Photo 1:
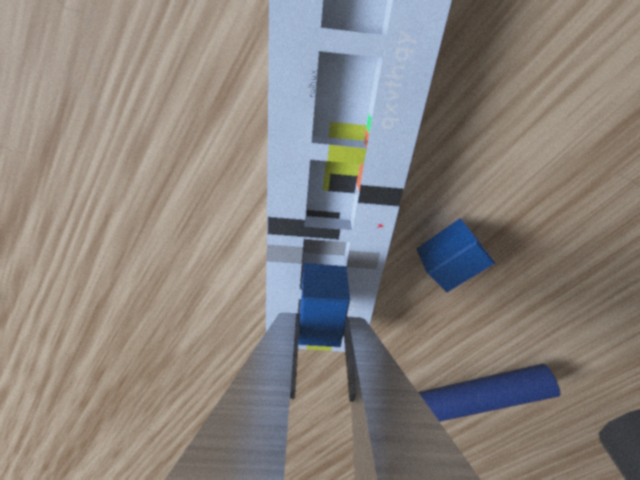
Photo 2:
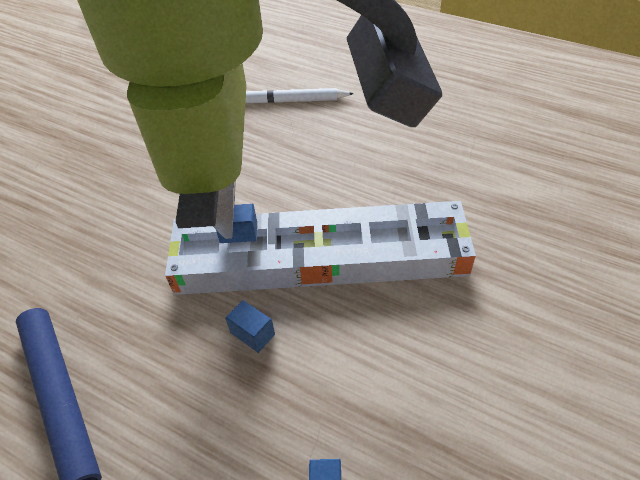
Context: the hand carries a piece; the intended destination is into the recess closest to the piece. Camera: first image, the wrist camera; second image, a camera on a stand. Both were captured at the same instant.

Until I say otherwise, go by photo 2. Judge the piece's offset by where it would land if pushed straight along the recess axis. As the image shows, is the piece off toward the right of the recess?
No

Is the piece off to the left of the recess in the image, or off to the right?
It's off to the left.
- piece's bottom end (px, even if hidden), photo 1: [322, 286]
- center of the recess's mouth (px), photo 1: [323, 267]
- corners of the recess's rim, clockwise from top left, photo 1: [303, 238], [350, 242], [341, 292], [299, 289]
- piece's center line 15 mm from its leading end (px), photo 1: [322, 314]
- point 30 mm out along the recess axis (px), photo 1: [324, 321]
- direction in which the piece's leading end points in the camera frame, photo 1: [-0.01, -0.55, 0.83]
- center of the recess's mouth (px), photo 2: [247, 240]
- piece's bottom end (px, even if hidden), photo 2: [239, 233]
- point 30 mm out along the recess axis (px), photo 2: [240, 210]
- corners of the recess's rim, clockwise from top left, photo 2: [228, 231], [267, 228], [266, 250], [226, 252]
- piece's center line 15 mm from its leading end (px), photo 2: [235, 218]
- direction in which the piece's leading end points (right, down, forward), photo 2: [0.04, 0.62, 0.78]
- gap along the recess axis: 7 mm
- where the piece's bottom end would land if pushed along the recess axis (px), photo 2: [240, 240]
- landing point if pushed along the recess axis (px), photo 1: [321, 275]

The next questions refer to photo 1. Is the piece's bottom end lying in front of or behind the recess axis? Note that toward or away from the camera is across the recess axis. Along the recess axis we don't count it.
behind

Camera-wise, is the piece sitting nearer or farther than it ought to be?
farther
